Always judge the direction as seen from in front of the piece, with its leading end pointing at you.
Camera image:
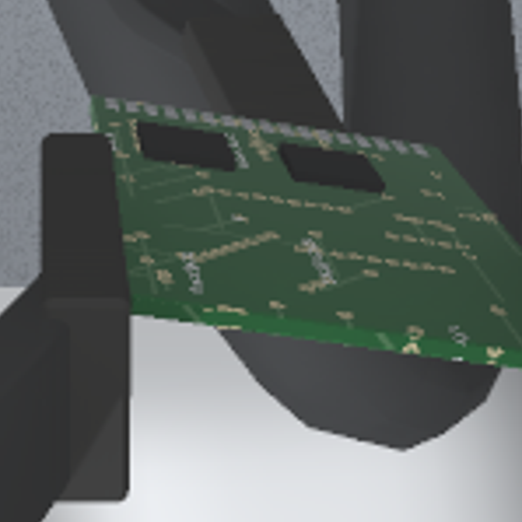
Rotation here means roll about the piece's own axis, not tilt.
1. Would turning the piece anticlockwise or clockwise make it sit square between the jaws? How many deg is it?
9° clockwise
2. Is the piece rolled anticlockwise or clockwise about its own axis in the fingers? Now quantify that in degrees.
9° anticlockwise
